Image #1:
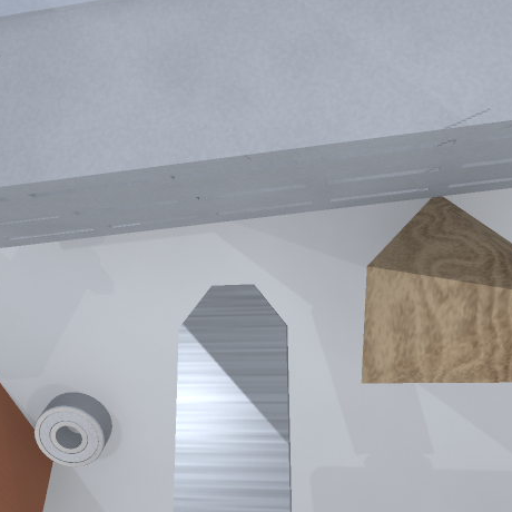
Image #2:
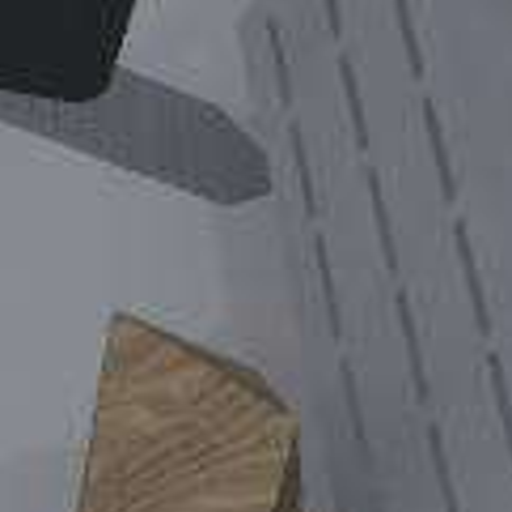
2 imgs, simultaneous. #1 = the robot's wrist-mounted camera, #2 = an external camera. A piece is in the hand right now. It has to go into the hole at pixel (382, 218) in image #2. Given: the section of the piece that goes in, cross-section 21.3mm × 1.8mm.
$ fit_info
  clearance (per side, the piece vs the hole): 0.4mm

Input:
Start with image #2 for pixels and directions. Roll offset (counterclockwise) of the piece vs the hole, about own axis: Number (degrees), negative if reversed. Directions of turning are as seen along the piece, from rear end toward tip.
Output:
2.1
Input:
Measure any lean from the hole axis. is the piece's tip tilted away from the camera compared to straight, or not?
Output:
no
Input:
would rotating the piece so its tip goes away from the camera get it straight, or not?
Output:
yes
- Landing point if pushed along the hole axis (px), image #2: (365, 205)
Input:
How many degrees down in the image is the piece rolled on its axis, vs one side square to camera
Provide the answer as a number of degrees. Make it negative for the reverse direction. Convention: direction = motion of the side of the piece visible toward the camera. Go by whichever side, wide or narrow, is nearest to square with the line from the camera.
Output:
34.9
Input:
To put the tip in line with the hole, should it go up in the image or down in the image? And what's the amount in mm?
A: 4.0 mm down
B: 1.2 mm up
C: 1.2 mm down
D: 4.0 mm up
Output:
C
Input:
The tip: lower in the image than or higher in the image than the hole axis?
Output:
Higher
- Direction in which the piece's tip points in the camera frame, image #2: [0.79, 0.31, 0.52]
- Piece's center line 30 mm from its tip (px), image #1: (232, 451)
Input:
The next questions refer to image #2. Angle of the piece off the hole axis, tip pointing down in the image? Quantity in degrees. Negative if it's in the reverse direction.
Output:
3.3
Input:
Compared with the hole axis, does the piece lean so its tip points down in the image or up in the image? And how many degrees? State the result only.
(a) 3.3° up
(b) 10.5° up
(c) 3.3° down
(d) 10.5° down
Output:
c
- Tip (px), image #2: (267, 173)
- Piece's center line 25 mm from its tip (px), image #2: (121, 116)
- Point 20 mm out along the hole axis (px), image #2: (269, 182)
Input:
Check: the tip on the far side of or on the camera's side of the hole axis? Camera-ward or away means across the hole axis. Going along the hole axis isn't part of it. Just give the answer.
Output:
Far side
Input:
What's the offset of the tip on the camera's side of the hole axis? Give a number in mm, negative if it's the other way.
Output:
-6.3
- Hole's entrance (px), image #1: (251, 192)
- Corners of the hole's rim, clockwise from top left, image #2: (374, 161), (398, 264), (389, 276), (365, 173)
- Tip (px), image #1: (232, 285)
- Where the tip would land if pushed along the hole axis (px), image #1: (227, 198)
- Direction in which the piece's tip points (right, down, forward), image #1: [-0.02, -0.96, 0.28]
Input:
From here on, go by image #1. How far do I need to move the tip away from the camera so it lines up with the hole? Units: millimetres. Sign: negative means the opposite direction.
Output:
-4.0
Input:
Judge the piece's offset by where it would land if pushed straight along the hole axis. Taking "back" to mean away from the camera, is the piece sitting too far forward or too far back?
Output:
too far back
